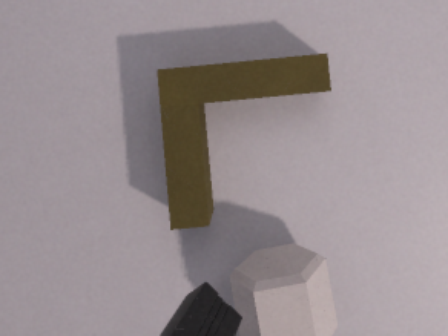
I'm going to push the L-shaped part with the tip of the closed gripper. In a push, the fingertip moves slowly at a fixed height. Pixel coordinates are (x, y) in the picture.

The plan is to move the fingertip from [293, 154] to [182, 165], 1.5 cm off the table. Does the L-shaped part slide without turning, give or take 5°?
No.
